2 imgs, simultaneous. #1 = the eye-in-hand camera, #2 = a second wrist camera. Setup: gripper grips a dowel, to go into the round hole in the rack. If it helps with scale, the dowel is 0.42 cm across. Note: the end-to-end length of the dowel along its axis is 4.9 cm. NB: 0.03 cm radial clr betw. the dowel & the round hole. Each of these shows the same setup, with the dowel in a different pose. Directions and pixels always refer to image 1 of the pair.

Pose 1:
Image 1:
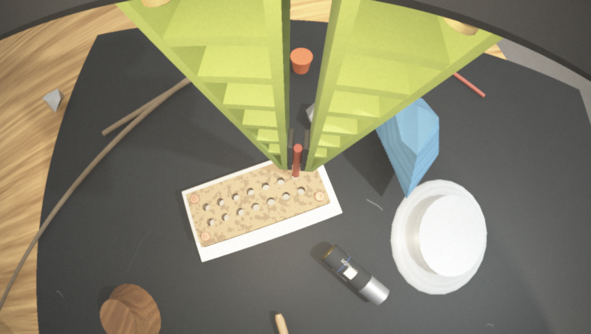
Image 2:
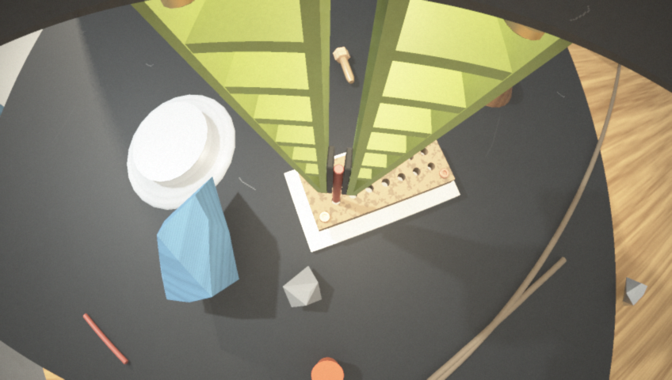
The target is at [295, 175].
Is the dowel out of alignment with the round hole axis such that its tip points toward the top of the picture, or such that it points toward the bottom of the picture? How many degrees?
0°
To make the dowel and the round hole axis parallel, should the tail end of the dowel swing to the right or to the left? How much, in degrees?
0°
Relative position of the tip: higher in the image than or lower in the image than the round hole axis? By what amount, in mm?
0.0 mm
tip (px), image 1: [295, 174]

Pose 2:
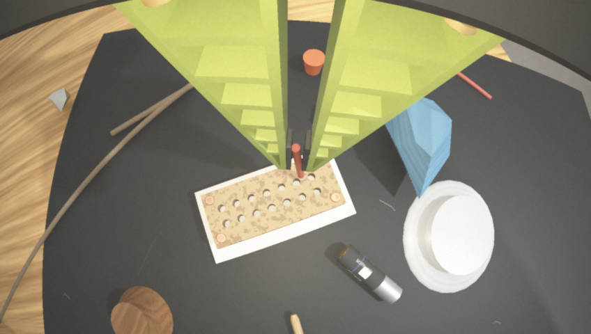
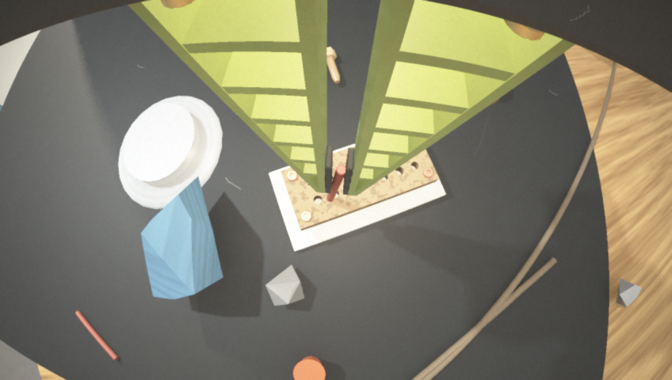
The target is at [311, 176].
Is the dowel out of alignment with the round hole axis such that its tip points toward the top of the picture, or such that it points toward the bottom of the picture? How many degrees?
down, 1°
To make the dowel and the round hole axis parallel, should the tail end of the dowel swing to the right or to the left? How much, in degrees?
right, 5°
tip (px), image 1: [300, 175]

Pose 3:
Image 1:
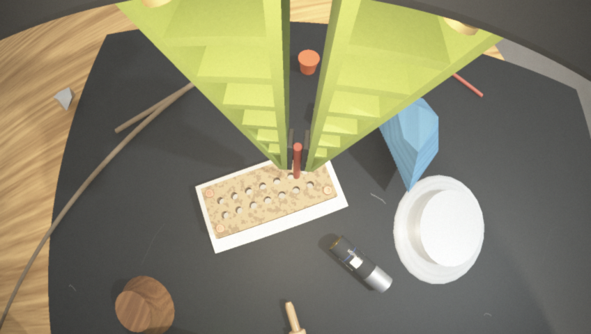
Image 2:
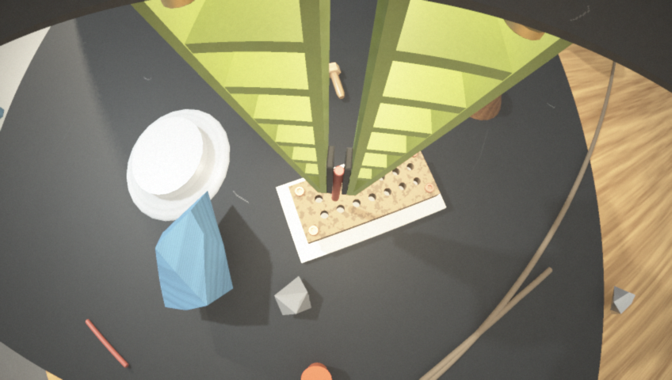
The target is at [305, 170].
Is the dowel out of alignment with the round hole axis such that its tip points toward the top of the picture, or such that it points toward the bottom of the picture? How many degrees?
down, 2°
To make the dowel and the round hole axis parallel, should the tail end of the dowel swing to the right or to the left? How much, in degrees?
right, 1°
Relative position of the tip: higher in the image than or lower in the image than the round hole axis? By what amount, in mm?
lower, 6.6 mm
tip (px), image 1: [296, 176]

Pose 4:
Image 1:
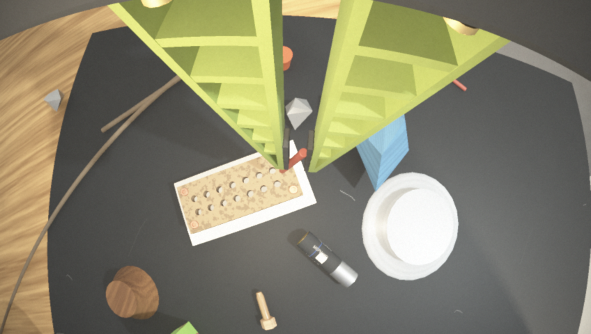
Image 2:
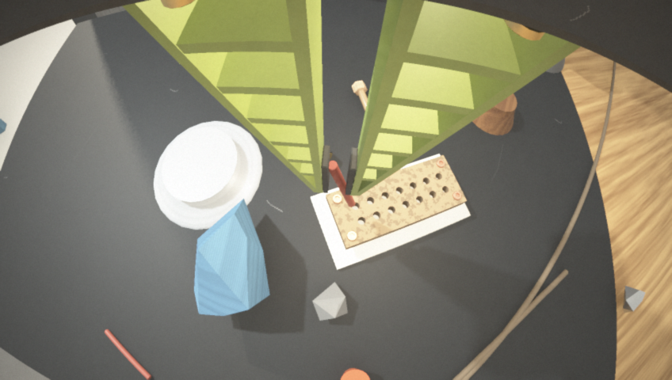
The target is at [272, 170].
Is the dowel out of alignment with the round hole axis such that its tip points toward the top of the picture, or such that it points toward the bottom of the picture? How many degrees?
0°
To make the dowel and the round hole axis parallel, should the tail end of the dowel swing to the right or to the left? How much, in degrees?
left, 14°
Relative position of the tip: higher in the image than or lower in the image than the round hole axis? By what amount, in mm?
lower, 3.5 mm
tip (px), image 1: [282, 170]

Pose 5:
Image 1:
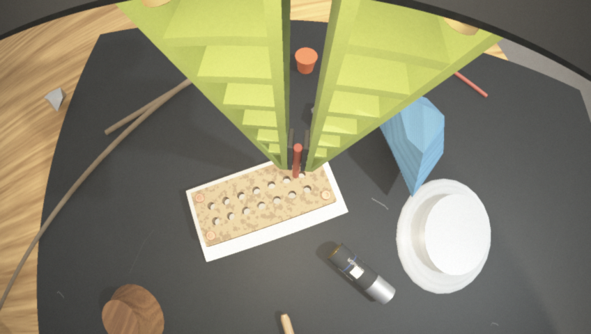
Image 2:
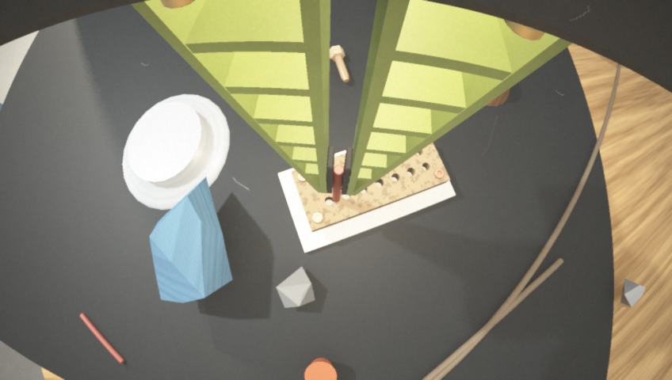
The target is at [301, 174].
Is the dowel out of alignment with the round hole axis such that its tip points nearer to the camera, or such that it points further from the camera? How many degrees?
0°
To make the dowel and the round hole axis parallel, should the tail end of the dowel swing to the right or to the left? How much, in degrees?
0°
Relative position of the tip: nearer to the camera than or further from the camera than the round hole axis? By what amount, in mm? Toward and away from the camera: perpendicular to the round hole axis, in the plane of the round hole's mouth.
nearer, 1.4 mm
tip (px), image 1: [295, 175]
